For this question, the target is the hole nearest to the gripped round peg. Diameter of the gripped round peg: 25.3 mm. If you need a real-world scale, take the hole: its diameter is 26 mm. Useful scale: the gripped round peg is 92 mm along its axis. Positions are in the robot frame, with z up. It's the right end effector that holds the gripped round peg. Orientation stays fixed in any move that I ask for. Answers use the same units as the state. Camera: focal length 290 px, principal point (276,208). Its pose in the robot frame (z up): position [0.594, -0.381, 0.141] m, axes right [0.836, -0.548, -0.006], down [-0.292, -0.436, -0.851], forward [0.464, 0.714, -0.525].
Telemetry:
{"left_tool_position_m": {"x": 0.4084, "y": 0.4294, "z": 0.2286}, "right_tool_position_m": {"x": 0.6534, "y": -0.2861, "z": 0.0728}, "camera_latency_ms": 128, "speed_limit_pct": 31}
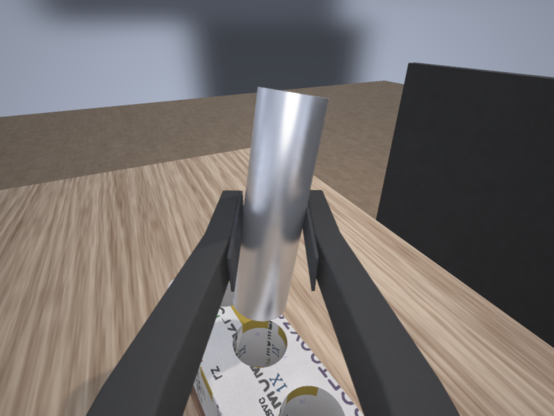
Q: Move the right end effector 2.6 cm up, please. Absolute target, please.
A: {"x": 0.6534, "y": -0.2861, "z": 0.0988}
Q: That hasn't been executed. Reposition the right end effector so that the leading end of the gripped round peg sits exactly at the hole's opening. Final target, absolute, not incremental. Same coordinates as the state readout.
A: {"x": 0.6485, "y": -0.2936, "z": 0.0550}
